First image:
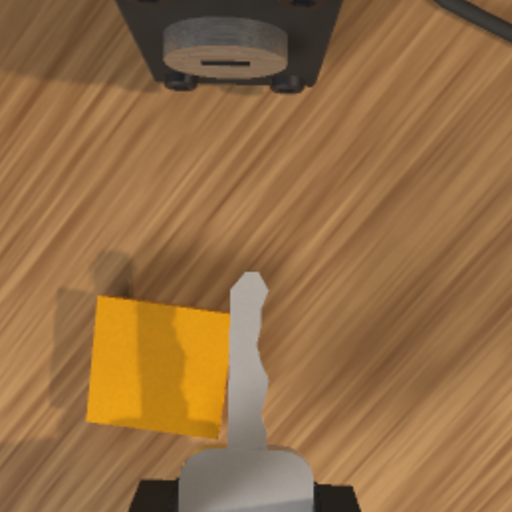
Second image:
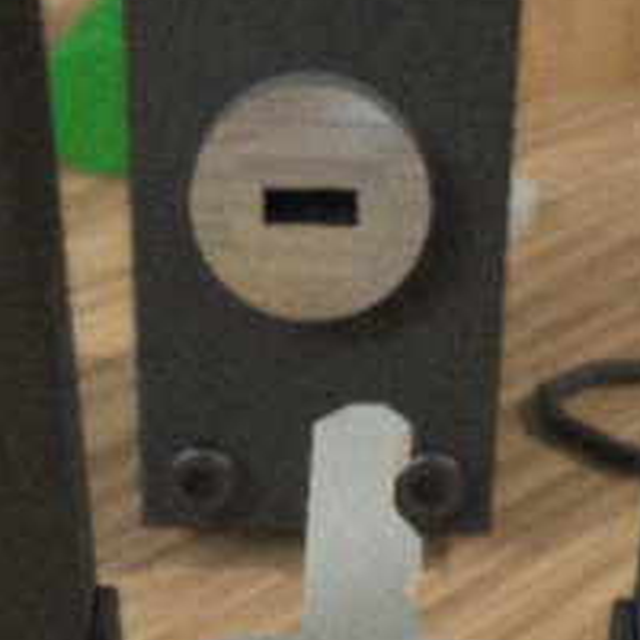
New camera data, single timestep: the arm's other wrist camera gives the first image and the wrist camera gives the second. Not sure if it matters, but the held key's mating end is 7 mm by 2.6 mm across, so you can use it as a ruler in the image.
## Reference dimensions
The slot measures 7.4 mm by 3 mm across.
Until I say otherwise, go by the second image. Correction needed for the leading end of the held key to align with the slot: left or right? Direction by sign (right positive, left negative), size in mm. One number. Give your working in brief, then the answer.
Tip at [368, 422], slot at [310, 206]
Gap along the axis ≈ 30.1 mm
Pushed straight in, it lands at [372, 264]
Its miss has a component of 65.3 px right
Scale that way ≈ 12.91 px/mm
Offset = 65.3 / 12.91 = 5.1 mm
Answer: -5.1
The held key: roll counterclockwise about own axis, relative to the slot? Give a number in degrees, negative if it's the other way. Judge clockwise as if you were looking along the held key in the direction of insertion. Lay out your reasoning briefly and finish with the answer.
Across its tip, its midline runs from [352, 421] to [383, 422]
Matched to the slot, that would run from [352, 421] to [383, 422]
So it's rolled about 0°
Answer: 0
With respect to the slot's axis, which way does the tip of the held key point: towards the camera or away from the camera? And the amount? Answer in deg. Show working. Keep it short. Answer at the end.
Tip at [368, 422]
20 mm back along its center line: [364, 574]
If it were straight, that would be at [364, 562]
The difference has a component of 12.6 px away from the camera
At about 15.15 px/mm, that's 12.6 / 15.15 = 0.8 mm
Its back end leans asin(0.8 / 20) = 2° that way, so its tip points towards the camera
Answer: towards, 2°
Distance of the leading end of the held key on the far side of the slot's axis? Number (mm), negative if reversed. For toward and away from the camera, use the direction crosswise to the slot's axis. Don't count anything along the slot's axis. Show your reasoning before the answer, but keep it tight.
The second image: tip at [368, 422], slot at [310, 206]
The first image: tip at [252, 271], slot at [225, 63]
Let g be the gap along the axis, d the offset away from the second image's camera, and s the offset to the right in the second image
s ≈ 5.1 mm
In the second image it looks 13.3 mm out along the axis: 0.32 g + 0.95 d - 0.04 s = 13.3
In the first image it looks 30.2 mm out along the axis: 0.97 g + 0.24 d = 30.2
Solving: g = 30.1 mm, d = 4.1 mm
Answer: 4.1
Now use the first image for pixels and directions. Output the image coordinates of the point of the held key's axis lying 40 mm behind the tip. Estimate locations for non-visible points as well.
[245, 501]
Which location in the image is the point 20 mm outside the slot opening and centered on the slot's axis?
[222, 203]
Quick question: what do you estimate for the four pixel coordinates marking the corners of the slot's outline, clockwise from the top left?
[200, 59], [250, 61], [250, 66], [201, 65]
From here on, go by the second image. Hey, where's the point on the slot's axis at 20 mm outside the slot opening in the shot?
[300, 301]
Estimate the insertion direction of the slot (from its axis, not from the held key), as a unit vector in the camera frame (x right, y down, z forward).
[0.02, -0.54, 0.84]
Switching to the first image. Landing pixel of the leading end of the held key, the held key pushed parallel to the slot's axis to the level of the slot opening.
[257, 71]
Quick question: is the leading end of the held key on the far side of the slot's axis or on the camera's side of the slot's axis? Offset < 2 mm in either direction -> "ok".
far side
